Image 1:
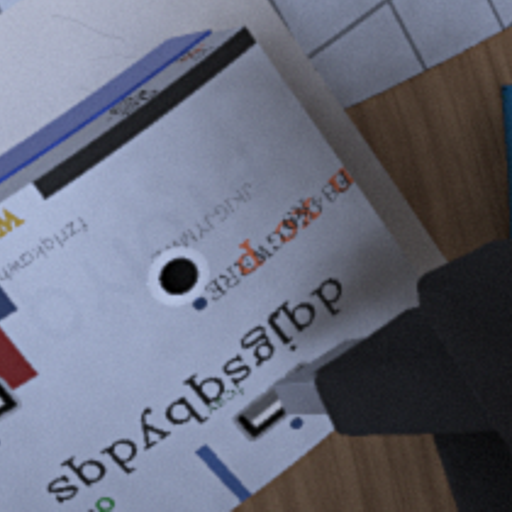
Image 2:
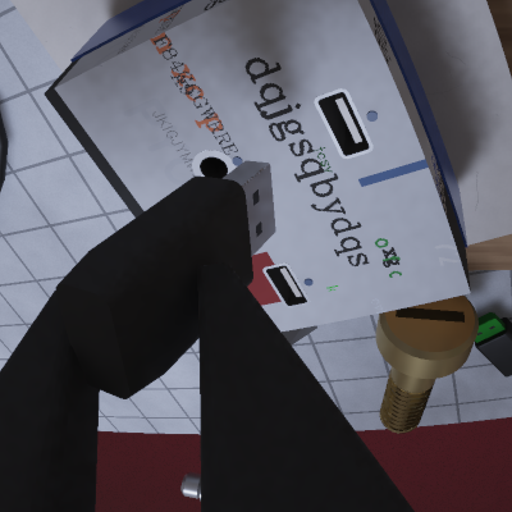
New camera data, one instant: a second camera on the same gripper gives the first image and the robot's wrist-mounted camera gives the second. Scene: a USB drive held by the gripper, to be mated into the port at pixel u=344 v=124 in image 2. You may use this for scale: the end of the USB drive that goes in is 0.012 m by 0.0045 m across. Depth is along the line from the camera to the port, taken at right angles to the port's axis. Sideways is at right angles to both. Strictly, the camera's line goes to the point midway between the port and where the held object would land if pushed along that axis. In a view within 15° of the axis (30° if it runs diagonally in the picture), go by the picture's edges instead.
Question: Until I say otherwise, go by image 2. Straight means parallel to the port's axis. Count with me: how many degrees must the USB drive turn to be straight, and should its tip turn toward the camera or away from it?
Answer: 9 degrees, toward the camera.
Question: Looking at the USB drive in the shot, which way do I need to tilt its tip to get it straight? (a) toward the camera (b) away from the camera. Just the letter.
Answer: a
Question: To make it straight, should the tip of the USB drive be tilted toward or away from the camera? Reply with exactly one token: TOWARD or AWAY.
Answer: TOWARD
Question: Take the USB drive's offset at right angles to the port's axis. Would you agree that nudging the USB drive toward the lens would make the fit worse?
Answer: No
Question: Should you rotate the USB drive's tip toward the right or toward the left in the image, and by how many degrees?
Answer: Toward the left, 19°
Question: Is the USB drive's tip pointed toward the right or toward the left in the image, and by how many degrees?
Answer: Toward the right, 19°
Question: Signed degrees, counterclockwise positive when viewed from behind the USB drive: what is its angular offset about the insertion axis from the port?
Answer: -18
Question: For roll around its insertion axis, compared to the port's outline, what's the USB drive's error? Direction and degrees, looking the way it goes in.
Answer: Clockwise 18°
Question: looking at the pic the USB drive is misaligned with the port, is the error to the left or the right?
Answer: to the left
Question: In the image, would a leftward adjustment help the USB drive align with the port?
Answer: No
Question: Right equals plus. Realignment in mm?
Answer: 11.9 mm
